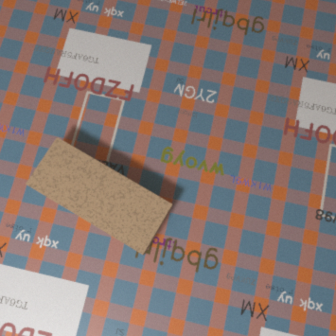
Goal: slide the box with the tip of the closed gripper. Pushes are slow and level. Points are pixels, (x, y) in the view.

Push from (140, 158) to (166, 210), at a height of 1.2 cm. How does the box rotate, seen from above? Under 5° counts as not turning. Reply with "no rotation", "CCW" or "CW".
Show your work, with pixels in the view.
In the view, it goes mostly down.
The center of mass is at (100, 196).
The push's line passes right of the center of mass.
Pushing down, right of the center of mass, turns it clockwise.
Answer: CW
